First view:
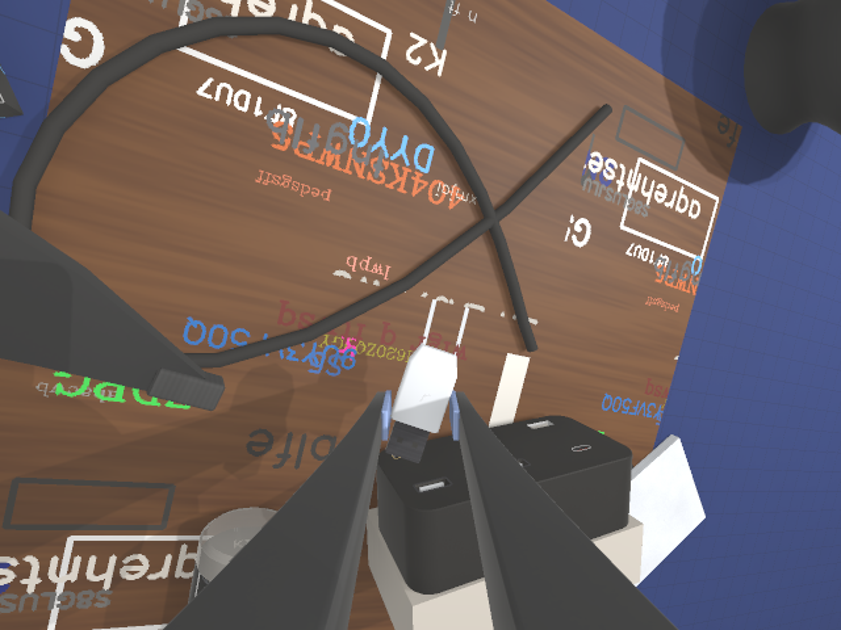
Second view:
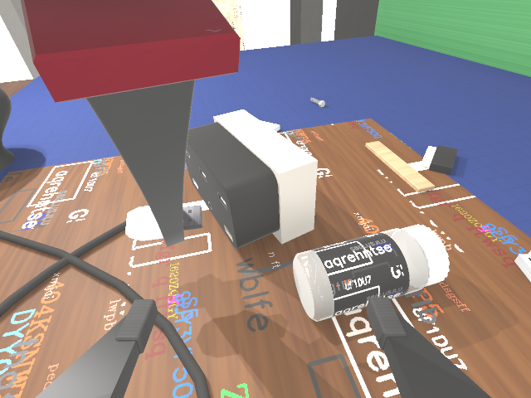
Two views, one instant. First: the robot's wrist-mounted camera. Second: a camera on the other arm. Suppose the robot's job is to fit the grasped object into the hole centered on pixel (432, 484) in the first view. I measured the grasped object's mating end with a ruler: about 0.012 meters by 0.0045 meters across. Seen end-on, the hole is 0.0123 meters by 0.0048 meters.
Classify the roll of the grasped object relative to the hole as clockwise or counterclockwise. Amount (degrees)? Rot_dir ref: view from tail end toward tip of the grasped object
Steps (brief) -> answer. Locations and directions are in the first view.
Across its tip, its midline runs from (385, 450) to (418, 461)
Matched to the hole, that would run from (386, 453) to (417, 458)
So it's rolled about 22° clockwise
So: clockwise, 22 degrees

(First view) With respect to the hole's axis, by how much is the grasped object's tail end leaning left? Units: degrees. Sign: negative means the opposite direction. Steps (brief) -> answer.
Tip at (402, 456)
30 mm back along its center line: (430, 372)
If it were straight, that would be at (399, 370)
The difference has a component of 31.0 px right
At about 3.0 px/mm, that's 31.0 / 3.0 = 10.3 mm
Its tail end leans asin(10.3 / 30) = 20° that way, so its tip points left
So: -20

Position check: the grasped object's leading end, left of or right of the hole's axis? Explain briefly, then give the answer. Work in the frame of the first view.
Tip at (402, 456), hole at (432, 484)
Gap along the axis ≈ 16.6 mm
Pushed straight in, it lands at (403, 501)
Its miss has a component of 29.7 px left
Scale that way ≈ 2.81 px/mm
Offset = 29.7 / 2.81 = 10.6 mm
So: left

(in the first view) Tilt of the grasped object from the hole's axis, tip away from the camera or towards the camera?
towards

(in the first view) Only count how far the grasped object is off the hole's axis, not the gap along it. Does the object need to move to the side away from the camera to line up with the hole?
Yes
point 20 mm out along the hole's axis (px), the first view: (431, 433)
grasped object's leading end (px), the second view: (201, 216)
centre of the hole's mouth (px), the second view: (222, 200)
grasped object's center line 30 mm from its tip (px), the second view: (144, 223)
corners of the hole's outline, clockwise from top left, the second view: (217, 192), (225, 203), (226, 209), (219, 198)
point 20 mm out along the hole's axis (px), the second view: (190, 212)
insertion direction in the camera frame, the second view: [0.87, -0.34, 0.37]
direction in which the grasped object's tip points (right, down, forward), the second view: [0.99, -0.12, 0.09]
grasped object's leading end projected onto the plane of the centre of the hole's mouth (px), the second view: (229, 205)

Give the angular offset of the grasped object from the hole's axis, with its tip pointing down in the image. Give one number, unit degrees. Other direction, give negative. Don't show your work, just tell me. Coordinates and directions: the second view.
14

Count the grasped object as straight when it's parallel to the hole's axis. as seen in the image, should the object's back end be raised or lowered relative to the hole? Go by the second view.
it should be lowered.
